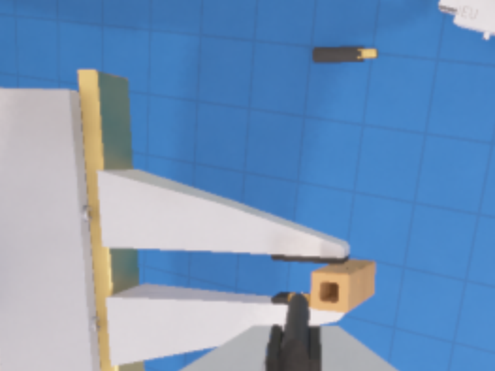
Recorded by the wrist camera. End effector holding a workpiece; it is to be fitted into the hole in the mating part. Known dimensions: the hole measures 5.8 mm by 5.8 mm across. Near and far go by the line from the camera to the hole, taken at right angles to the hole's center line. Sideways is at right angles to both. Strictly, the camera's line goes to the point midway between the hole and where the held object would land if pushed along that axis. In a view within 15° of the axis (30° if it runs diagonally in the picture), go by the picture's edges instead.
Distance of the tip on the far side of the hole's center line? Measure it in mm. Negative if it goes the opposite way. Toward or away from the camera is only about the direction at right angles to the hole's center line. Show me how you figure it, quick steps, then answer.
Tip at (299, 303), hole at (329, 292)
Gap along the axis ≈ 24.4 mm
Pushed straight in, it lands at (331, 286)
Its miss has a component of 4.2 px closer to the camera
Scale that way ≈ 3.36 px/mm
Offset = 4.2 / 3.36 = 1.2 mm
Answer: -1.2
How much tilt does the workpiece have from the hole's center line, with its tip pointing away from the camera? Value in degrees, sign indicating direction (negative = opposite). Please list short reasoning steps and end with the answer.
Tip at (299, 303)
30 mm back along its center line: (296, 340)
If it were straight, that would be at (245, 330)
The difference has a component of 36.0 px closer to the camera
At about 4.42 px/mm, that's 36.0 / 4.42 = 8.1 mm
Its back end leans asin(8.1 / 30) = 16° that way, so its tip points farther from the camera
Answer: 16
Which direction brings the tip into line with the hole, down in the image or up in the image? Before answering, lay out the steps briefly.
Tip at (299, 303), hole at (329, 292)
Gap along the axis ≈ 24.4 mm
Pushed straight in, it lands at (331, 286)
Its miss has a component of 4.0 px up in the image
Scale that way ≈ 3.63 px/mm
Offset = 4.0 / 3.63 = 1.1 mm
Answer: Down
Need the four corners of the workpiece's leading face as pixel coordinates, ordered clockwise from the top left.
(288, 292), (309, 293), (309, 313), (288, 312)
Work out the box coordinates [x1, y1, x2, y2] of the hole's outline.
[319, 281, 339, 303]
